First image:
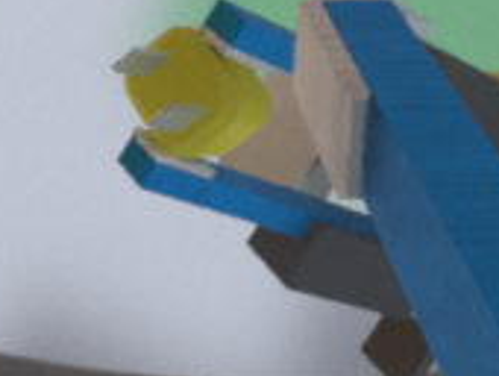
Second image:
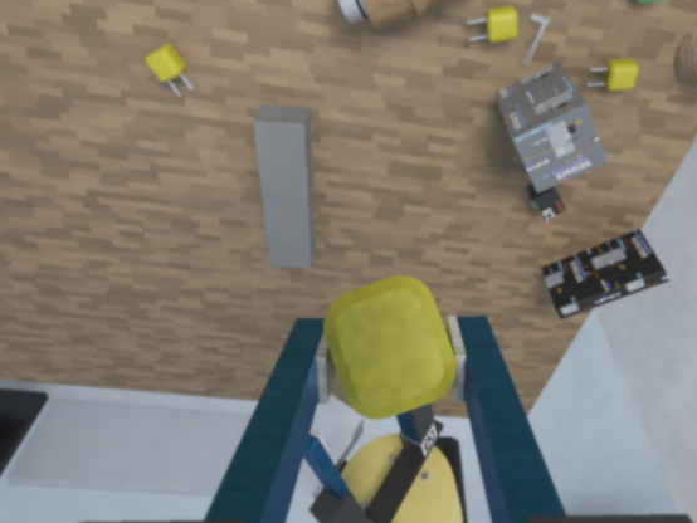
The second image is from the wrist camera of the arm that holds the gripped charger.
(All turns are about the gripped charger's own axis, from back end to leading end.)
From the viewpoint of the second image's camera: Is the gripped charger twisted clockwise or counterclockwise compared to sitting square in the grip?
Counterclockwise
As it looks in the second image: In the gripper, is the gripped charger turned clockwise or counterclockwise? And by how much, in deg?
Counterclockwise, 18.9 deg
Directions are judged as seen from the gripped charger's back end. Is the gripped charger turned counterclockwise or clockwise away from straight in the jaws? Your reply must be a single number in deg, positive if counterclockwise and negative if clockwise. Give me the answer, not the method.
18.9
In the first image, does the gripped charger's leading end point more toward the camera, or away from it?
Toward
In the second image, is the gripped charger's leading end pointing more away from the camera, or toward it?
Away
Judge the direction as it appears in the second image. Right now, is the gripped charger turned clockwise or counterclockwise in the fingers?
Counterclockwise
